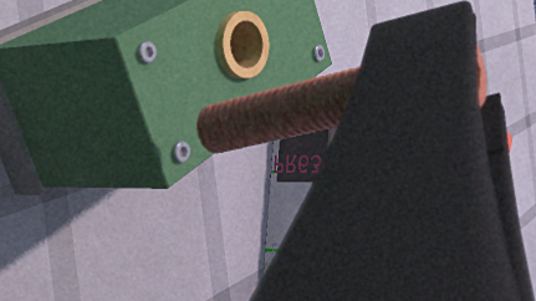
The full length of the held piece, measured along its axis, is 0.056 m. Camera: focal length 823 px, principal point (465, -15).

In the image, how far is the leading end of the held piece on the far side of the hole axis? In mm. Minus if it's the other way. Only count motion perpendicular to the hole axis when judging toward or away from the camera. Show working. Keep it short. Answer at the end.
Tip at (212, 129), hole at (246, 44)
Gap along the axis ≈ 12.5 mm
Pushed straight in, it lands at (166, 130)
Its miss has a component of 82.7 px toward the camera
Scale that way ≈ 3.33 px/mm
Offset = 82.7 / 3.33 = 24.8 mm
=> -24.8
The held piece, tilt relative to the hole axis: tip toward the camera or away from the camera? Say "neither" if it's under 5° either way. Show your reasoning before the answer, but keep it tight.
If it were straight, the held piece would be seen about 47° from end-on
It's seen about 50° from end-on
Its rear end leans 50 - 47 = 3° away from the camera, so its tip points toward the camera
=> neither
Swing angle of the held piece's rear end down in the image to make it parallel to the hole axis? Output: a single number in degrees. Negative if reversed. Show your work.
Tip at (212, 129)
30 mm back along its center line: (341, 98)
If it were straight, that would be at (339, 125)
The difference has a component of 26.9 px up in the image
At about 5.57 px/mm, that's 26.9 / 5.57 = 4.8 mm
Its rear end leans asin(4.8 / 30) = 9° that way, so its tip points down in the image
=> 9
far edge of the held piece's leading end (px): (229, 127)
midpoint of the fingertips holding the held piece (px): (439, 67)
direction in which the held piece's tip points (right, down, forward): [-0.90, 0.25, 0.37]
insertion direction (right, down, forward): [-0.89, 0.10, 0.44]
